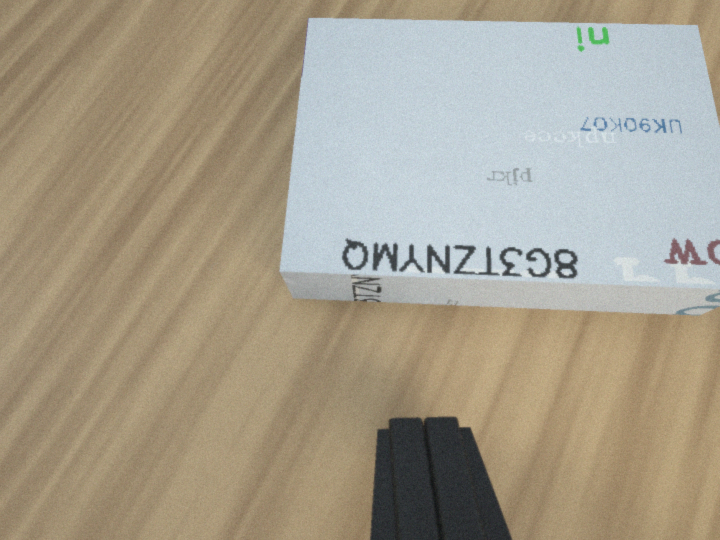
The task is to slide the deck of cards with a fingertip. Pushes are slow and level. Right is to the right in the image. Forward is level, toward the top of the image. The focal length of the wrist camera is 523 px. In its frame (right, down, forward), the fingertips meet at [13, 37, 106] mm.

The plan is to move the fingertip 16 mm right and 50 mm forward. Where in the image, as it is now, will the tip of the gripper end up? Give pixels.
[482, 227]

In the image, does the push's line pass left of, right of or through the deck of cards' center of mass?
Through it

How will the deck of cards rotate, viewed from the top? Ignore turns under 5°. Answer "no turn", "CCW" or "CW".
no turn
